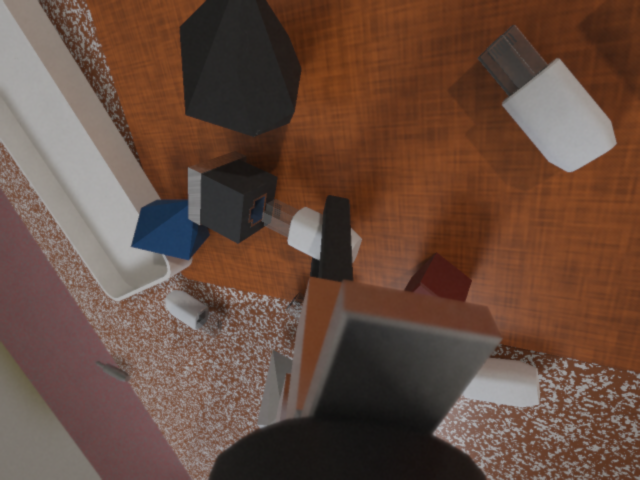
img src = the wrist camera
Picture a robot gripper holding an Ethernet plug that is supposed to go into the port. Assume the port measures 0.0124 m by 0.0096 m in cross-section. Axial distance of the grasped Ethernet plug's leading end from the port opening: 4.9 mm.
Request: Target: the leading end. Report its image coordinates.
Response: [269, 211]
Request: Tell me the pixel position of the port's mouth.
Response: [258, 210]
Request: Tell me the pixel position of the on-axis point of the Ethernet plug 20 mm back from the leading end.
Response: [306, 230]
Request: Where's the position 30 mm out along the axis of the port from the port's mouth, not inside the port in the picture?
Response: [314, 237]
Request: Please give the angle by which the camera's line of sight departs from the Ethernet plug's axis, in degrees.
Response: 64
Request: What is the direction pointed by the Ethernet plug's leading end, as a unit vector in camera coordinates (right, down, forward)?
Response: [-0.86, -0.42, 0.30]
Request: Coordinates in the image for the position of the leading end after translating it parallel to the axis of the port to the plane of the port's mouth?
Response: [260, 207]
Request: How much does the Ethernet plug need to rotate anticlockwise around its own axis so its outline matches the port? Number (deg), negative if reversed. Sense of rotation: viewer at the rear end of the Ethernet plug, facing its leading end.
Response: 0
